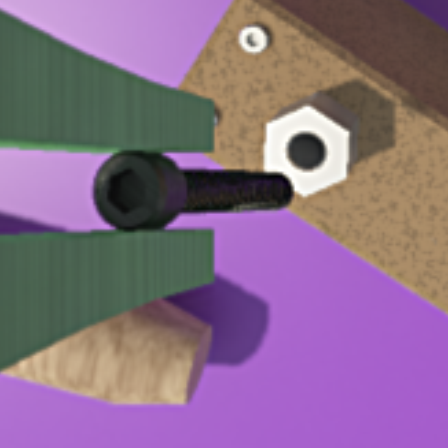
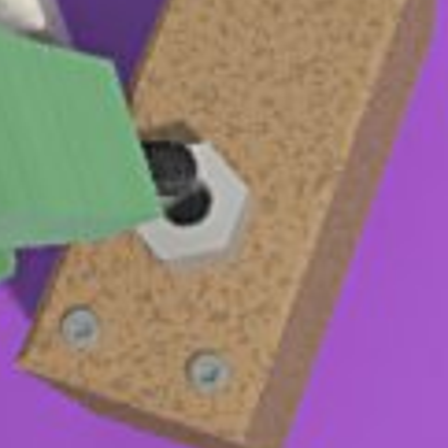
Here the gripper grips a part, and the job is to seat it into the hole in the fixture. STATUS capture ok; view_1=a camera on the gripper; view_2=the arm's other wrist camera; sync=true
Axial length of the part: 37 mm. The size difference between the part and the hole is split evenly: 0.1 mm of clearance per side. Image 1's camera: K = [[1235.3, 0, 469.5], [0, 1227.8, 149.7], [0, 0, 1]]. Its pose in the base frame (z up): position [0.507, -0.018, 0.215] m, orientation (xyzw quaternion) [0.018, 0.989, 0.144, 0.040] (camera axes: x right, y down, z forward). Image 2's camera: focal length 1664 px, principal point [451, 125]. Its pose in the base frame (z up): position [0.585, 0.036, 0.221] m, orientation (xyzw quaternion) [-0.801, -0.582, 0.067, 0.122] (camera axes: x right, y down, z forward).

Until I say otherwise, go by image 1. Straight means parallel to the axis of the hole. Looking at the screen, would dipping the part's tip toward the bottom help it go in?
No

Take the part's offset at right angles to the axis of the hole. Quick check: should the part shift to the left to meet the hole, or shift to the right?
It should shift to the right.

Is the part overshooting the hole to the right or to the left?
left

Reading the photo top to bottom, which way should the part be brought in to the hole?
Toward the top

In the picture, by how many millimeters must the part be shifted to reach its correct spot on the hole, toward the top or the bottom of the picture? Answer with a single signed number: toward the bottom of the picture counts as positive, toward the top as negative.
-0.7 mm

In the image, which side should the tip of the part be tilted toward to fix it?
Left

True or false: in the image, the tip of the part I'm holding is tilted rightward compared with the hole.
True
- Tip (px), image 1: [276, 191]
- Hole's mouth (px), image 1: [306, 151]
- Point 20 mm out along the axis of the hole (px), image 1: [272, 199]
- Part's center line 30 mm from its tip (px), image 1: [162, 191]
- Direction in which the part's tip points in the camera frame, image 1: [0.22, 0.03, 0.97]
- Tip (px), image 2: [174, 168]
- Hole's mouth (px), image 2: [184, 200]
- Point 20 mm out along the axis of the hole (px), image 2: [157, 148]
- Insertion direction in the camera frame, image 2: [-0.03, 0.27, 0.96]
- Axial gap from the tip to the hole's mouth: 14.9 mm
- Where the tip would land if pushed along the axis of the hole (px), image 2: [192, 205]
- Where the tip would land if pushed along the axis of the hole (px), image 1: [301, 156]
